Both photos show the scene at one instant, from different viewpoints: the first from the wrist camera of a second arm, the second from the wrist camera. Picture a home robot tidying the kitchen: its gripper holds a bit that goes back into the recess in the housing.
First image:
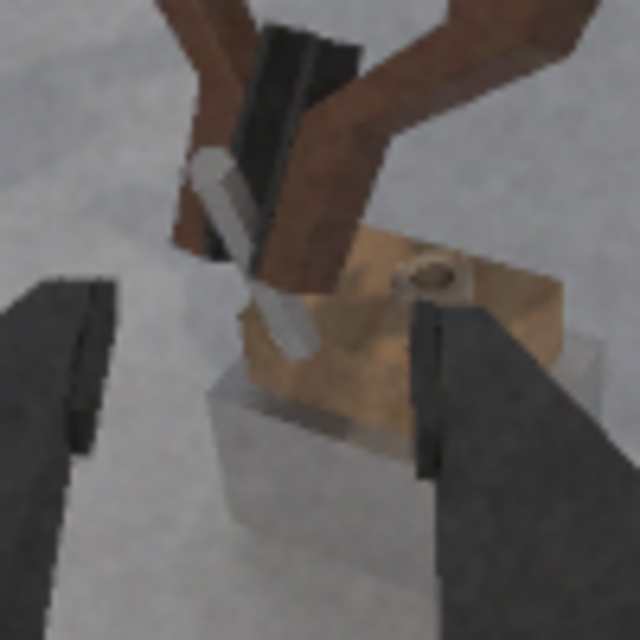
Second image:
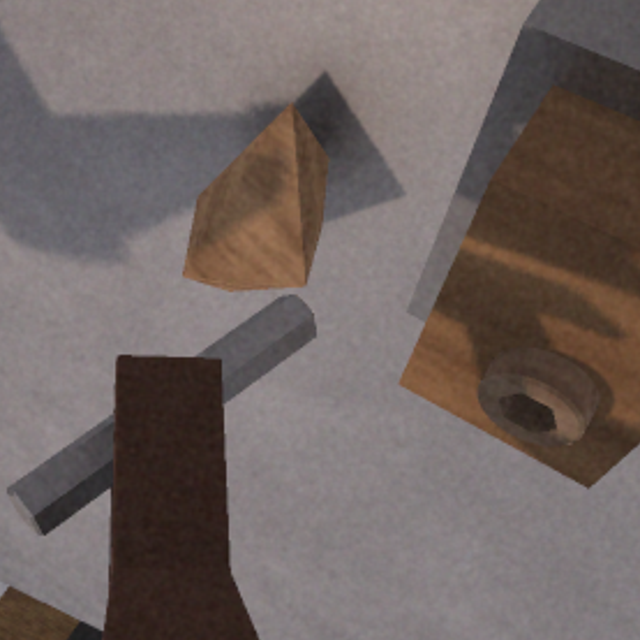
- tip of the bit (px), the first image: (301, 344)
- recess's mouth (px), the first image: (432, 277)
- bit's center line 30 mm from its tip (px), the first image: (224, 194)
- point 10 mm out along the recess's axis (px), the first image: (428, 218)
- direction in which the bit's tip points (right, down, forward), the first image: [0.26, 0.58, 0.77]
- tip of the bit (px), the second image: (300, 314)
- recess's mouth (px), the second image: (527, 413)
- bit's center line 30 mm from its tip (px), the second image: (71, 479)
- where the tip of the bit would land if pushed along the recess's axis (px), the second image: (327, 276)
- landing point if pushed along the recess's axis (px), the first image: (306, 377)
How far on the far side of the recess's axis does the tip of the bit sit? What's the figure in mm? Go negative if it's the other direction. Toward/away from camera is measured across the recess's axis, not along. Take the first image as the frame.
-18.0
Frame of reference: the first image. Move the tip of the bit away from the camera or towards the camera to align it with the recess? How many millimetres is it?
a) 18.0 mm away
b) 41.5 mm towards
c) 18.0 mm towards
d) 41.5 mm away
a
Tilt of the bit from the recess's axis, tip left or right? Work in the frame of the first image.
right
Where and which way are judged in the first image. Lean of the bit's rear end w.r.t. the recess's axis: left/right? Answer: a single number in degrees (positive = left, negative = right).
11
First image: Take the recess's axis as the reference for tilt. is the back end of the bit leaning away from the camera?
no
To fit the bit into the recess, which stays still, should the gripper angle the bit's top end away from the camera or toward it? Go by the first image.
Angle the top end 12 degrees away from the camera.
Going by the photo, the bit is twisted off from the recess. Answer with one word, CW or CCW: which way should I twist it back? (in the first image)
CCW
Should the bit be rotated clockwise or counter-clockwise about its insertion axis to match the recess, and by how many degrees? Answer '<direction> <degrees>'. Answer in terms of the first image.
counter-clockwise 7
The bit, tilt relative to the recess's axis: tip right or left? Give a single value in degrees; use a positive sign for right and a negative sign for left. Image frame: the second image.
17
